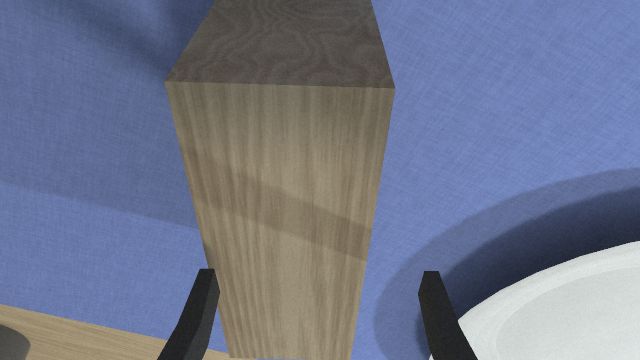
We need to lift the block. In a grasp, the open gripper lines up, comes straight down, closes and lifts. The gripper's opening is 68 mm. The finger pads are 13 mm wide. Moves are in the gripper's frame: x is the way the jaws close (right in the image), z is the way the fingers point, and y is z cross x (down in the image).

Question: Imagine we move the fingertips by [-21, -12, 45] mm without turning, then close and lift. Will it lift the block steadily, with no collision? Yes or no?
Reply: No

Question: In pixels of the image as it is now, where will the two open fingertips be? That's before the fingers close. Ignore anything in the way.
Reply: [183, 166] and [353, 168]

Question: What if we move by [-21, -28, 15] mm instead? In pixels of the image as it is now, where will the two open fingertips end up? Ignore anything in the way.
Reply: [146, 187] and [359, 189]

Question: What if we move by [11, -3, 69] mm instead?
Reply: [271, 152] and [419, 153]

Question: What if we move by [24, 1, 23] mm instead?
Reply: [292, 231] and [471, 233]
